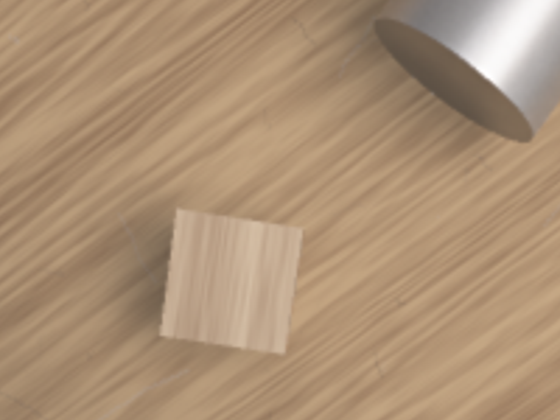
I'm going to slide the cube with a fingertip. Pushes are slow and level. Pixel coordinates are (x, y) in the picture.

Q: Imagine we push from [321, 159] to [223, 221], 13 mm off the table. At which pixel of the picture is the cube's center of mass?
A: [235, 283]

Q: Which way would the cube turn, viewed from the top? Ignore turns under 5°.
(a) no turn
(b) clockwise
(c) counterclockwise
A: c
